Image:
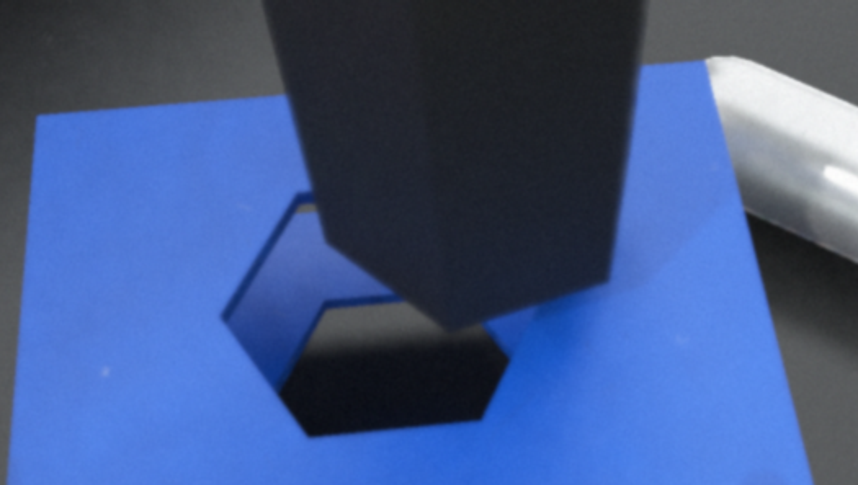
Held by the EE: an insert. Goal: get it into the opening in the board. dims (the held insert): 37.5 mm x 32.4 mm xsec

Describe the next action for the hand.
Swing the insert's top 2 deg closer to the camera, pivoting on its bottom. Roll it 13 deg clockwise, as seen from its top. Move the insert 12.3 mm left and 7.7 mm closer to the camera. Then slide it straight in.
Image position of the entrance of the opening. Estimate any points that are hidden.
[384, 300]
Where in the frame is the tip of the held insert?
[481, 202]
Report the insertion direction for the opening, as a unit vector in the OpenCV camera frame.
[-0.01, 0.44, 0.90]
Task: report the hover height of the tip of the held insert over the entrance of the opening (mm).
7.6 mm
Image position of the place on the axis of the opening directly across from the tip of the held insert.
[379, 266]
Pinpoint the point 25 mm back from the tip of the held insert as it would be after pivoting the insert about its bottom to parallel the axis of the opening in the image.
[480, 50]
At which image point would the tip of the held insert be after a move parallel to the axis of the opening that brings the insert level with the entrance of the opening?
[481, 239]
